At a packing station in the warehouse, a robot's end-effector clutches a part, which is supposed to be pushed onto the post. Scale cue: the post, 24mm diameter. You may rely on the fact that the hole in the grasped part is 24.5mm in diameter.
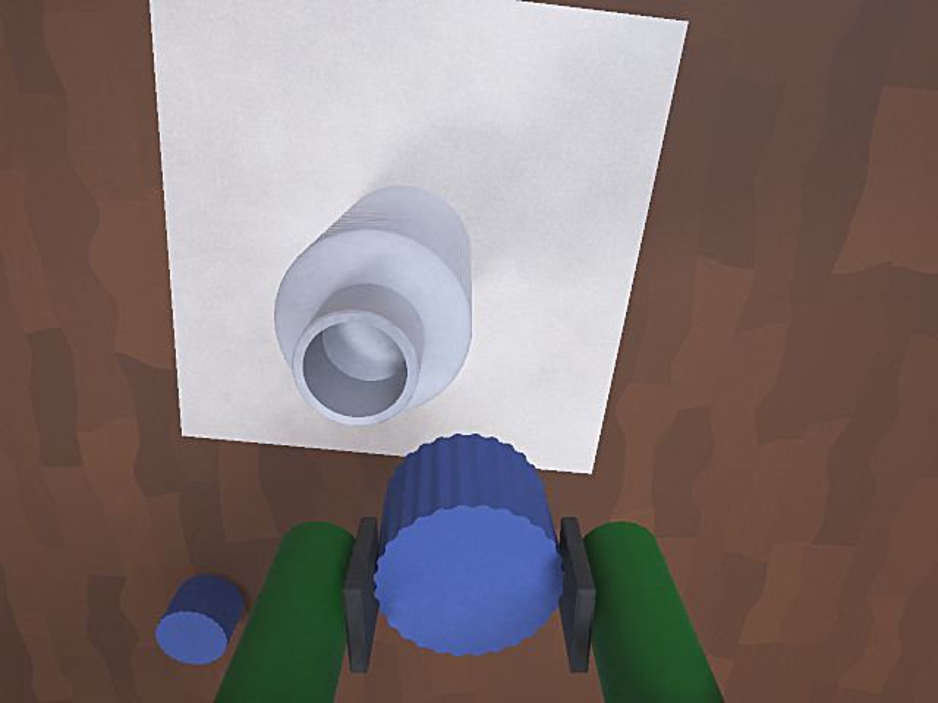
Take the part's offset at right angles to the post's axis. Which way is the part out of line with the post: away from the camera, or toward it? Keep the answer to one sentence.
It is out of line away from the camera.

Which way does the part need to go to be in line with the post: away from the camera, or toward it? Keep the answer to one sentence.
It needs to go toward the camera.

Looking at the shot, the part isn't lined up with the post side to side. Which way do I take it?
Left

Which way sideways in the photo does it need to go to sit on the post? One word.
left

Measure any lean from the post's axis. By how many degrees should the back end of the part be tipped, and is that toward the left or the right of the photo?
2°, toward the left.

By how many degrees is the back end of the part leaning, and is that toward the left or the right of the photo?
2°, toward the right.

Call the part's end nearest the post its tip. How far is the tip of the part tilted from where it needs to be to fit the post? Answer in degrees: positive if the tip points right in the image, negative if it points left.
-2°
